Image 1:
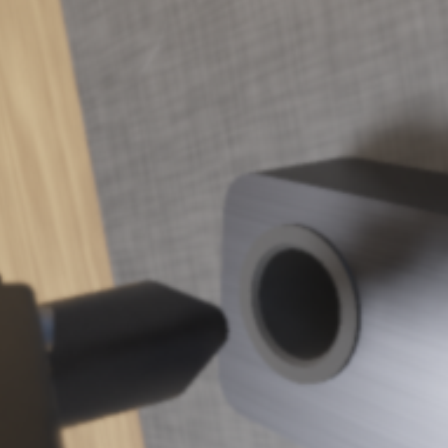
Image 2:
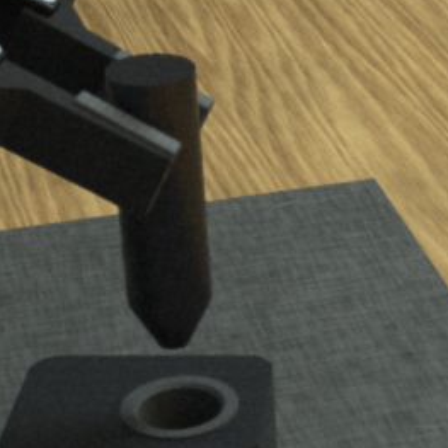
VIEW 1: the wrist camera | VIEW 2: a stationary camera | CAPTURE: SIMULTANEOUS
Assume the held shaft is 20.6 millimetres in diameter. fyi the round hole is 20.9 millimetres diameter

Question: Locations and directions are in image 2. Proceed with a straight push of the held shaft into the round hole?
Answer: Yes. It's lined up and straight, so slide it straight in.

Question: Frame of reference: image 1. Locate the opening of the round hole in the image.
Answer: (293, 305)

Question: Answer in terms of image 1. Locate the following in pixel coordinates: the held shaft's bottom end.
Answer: (214, 325)

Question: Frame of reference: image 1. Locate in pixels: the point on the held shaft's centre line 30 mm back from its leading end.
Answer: (68, 361)

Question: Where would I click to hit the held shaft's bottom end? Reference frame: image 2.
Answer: (173, 341)

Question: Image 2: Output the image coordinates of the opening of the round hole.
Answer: (179, 405)

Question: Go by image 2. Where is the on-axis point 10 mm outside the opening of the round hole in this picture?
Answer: (176, 371)

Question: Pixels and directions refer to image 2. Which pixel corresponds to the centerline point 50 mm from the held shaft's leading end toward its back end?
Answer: (157, 156)

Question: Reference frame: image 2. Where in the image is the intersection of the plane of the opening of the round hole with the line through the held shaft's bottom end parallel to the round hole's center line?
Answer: (179, 405)

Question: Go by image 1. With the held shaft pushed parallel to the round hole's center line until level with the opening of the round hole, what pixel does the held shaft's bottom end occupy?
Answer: (293, 305)
